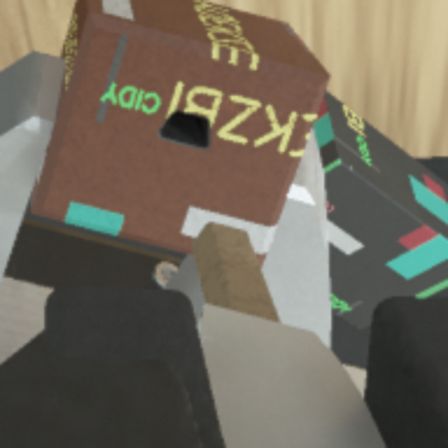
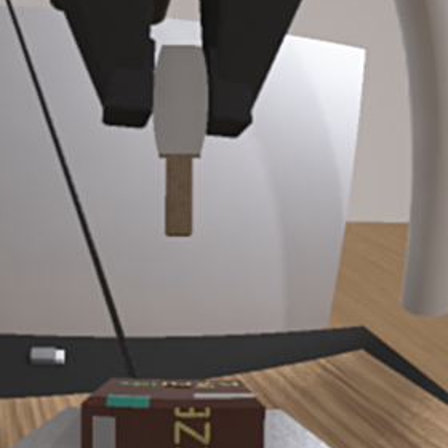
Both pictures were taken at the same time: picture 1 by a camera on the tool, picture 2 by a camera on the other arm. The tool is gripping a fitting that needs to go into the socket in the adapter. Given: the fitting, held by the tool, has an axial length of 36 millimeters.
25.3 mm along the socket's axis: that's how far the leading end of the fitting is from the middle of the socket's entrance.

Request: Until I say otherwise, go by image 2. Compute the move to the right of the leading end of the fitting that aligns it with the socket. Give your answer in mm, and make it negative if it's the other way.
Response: 0.0
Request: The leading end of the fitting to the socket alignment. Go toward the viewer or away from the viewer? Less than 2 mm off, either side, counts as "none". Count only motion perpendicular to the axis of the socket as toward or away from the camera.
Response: none
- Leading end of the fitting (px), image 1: [223, 239]
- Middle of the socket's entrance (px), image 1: [187, 129]
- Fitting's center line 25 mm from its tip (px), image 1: [285, 435]
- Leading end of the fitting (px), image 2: [178, 235]
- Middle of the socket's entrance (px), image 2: [176, 386]
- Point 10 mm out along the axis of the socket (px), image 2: [177, 326]
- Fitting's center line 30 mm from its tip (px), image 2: [180, 77]
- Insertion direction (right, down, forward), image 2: [-0.01, 0.97, -0.25]
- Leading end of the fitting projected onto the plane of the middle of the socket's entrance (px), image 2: [177, 386]
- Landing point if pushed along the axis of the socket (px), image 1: [187, 129]
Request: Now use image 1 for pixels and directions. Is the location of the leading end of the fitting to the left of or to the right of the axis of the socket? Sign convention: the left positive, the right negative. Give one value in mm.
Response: 0.0
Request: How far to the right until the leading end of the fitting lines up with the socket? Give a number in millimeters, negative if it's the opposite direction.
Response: 0.0
